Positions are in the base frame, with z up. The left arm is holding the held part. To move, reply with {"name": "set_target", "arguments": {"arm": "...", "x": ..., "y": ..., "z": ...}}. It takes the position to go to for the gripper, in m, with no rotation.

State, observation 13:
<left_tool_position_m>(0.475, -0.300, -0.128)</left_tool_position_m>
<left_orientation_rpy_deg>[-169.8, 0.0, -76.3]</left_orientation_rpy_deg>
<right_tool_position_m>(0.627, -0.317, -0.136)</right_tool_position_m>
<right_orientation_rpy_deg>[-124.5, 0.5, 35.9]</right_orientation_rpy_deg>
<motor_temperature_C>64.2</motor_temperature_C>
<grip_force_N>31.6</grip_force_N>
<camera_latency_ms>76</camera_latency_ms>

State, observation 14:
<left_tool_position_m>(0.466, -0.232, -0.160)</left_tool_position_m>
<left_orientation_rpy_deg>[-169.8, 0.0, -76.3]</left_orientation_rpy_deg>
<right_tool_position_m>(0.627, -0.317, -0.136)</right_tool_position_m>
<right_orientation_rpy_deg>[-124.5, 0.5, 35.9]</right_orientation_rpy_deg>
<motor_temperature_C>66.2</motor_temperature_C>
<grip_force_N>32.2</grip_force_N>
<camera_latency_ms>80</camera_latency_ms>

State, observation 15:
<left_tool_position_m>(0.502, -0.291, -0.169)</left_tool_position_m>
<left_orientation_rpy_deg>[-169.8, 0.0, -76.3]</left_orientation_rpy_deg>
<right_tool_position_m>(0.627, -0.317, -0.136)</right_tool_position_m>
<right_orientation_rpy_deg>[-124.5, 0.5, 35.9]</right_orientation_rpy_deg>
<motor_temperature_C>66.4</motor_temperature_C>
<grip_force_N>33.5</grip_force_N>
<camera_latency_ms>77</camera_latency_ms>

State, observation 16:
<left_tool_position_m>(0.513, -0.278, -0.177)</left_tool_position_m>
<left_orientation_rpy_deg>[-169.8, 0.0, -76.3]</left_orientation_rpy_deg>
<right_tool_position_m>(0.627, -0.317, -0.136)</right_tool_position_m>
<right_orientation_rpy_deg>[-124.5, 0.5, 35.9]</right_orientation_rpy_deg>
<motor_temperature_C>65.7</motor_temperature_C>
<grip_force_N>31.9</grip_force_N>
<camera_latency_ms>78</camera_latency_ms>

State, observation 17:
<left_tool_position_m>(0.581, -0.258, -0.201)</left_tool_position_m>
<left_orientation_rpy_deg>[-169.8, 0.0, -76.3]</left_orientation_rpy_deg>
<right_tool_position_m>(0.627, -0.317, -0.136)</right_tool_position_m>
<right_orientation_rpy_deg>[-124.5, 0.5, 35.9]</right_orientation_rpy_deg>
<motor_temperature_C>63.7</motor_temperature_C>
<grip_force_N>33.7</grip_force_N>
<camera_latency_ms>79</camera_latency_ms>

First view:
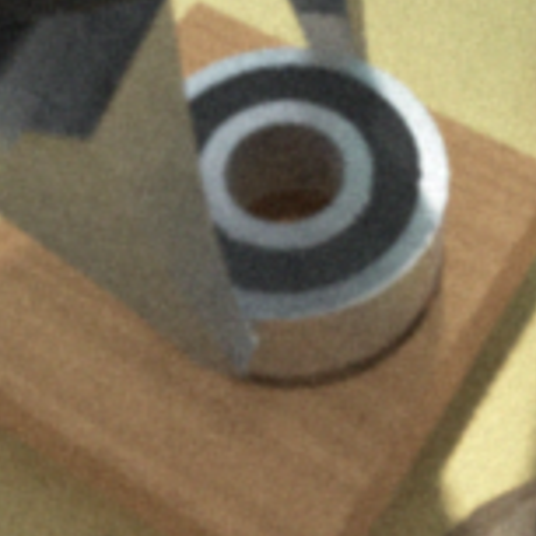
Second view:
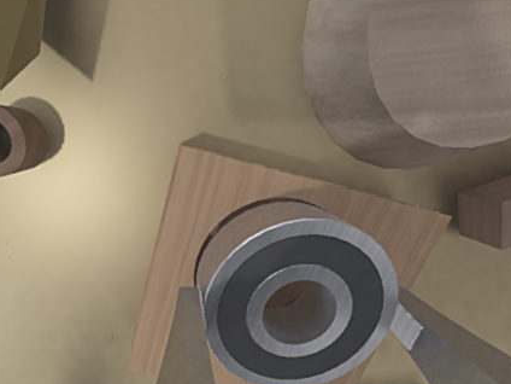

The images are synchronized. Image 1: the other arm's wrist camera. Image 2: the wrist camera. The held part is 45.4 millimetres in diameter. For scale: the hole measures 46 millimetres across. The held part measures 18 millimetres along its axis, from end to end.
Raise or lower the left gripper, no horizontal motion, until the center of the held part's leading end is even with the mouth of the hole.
{"name": "set_target", "arguments": {"arm": "left", "x": 0.581, "y": -0.258, "z": -0.205}}
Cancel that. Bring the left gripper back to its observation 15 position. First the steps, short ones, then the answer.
Now at (0.581, -0.258, -0.201)
Move by (-0.079, -0.033, 0.032)
x: 0.581 - 0.079 = 0.502
y: -0.258 - 0.033 = -0.291
z: -0.201 + 0.032 = -0.169
Answer: {"name": "set_target", "arguments": {"arm": "left", "x": 0.502, "y": -0.291, "z": -0.169}}
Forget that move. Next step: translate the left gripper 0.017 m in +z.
{"name": "set_target", "arguments": {"arm": "left", "x": 0.581, "y": -0.258, "z": -0.184}}
